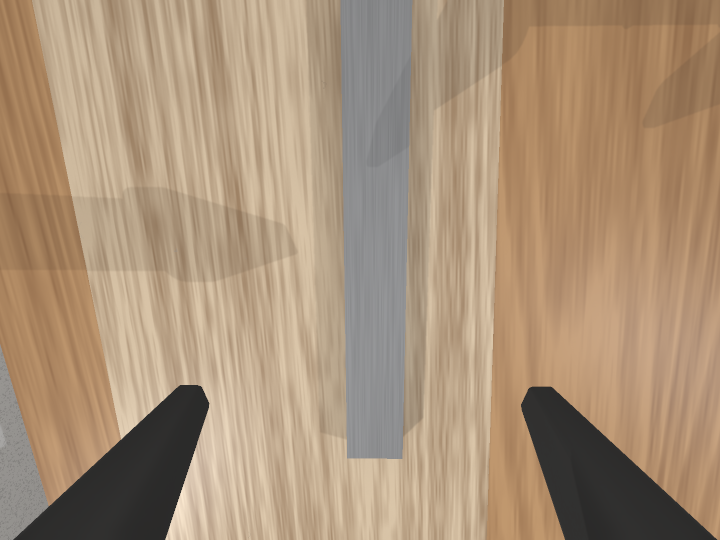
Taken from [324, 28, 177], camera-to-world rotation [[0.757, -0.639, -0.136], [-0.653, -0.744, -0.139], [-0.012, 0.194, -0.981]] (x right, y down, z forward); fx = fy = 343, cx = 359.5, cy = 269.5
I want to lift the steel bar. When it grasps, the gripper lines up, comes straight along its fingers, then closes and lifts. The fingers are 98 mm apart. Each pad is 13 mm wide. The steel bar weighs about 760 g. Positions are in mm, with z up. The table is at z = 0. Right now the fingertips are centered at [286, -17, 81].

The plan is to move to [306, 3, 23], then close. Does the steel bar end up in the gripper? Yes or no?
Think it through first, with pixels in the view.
Open fingertips: [264, 270] and [477, 270]
Their height above the table: 23 mm
Way in: clear.
Between the pads: nothing. They close 6 mm short of it.
Answer: No

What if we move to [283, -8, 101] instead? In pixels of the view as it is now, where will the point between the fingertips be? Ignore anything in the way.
[332, 422]

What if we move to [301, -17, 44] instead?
[391, 324]

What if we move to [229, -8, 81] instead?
[216, 481]
